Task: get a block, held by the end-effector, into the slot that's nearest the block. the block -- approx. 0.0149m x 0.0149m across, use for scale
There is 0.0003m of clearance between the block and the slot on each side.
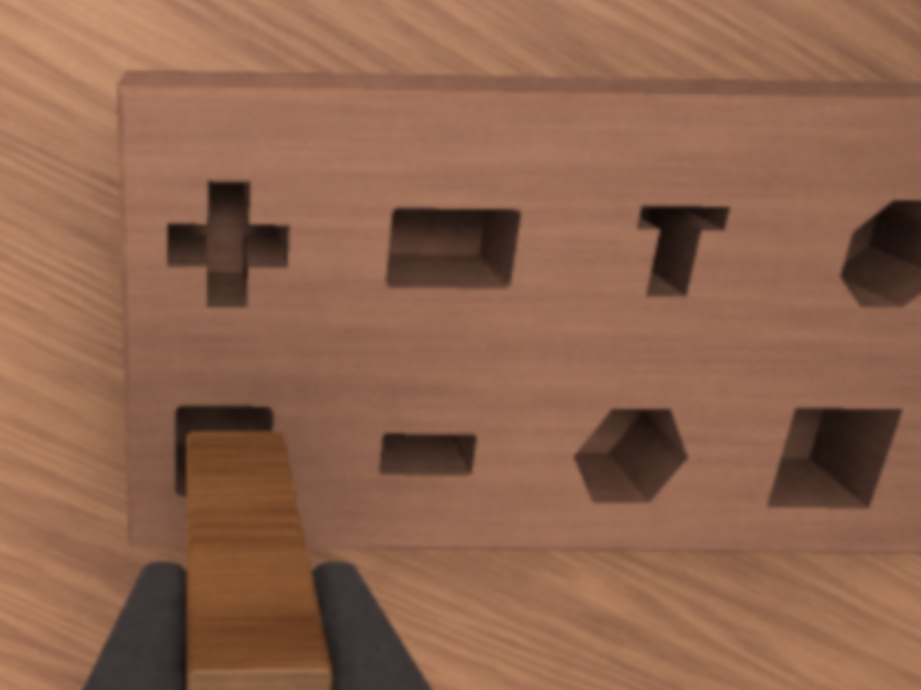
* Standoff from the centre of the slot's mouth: 7 mm
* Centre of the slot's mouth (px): (223, 452)
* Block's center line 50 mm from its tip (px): (250, 641)
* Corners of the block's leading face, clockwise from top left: (186, 431), (284, 430), (281, 519), (187, 520)
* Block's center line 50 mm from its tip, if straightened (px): (245, 642)
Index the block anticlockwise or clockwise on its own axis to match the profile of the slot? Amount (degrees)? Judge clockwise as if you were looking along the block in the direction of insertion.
Clockwise, 1°
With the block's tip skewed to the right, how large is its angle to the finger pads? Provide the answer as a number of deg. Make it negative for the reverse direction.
-1
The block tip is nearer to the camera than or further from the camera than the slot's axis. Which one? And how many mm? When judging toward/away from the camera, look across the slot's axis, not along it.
Further, 1 mm
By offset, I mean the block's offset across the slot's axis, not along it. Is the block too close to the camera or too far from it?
Too far
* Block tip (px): (235, 476)
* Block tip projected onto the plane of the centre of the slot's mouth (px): (234, 460)
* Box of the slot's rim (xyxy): [174, 405, 274, 497]
